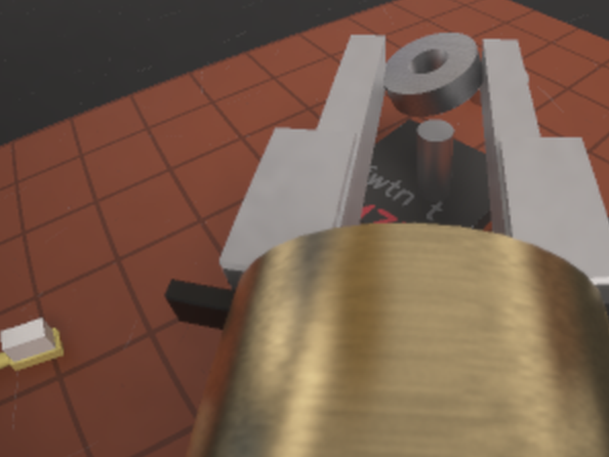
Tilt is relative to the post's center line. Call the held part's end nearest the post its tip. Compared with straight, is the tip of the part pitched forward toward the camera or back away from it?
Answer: The tip is pitched back away from the camera.

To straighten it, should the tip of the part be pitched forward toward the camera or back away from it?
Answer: The tip should be pitched forward toward the camera.

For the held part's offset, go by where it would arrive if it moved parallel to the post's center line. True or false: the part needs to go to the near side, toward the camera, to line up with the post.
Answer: True

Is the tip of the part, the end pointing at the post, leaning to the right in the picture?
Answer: Yes

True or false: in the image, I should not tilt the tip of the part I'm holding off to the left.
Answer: False
